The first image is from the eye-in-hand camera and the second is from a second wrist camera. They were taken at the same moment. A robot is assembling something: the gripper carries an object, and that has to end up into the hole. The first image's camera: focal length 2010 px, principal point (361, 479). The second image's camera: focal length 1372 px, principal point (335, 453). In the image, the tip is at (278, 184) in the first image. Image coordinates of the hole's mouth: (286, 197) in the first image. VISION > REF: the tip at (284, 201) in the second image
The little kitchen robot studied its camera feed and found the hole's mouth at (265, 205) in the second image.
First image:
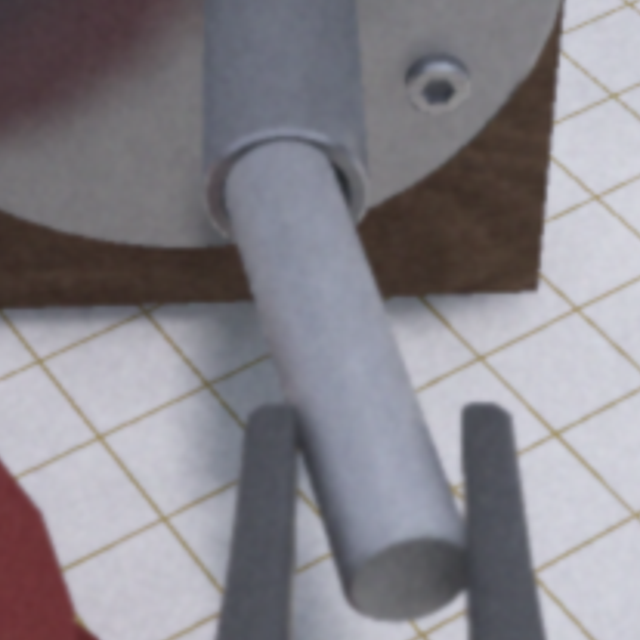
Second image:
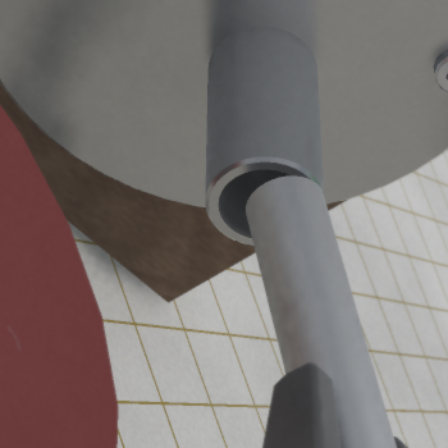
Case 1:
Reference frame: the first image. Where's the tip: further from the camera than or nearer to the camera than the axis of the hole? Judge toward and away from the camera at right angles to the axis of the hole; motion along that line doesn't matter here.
Nearer
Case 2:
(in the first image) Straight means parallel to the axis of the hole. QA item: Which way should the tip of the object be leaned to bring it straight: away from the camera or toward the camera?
The tip should be leaned 5.0° toward the camera.
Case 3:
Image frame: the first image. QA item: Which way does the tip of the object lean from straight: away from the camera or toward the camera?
The tip leans 5.0° away from the camera.
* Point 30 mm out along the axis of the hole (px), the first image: (295, 487)
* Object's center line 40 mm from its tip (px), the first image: (402, 552)
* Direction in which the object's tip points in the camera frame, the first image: [-0.23, -0.69, 0.69]
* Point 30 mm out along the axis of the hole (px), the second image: (269, 414)
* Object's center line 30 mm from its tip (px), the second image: (344, 426)
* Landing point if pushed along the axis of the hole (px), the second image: (283, 189)
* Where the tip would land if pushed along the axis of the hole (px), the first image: (278, 168)
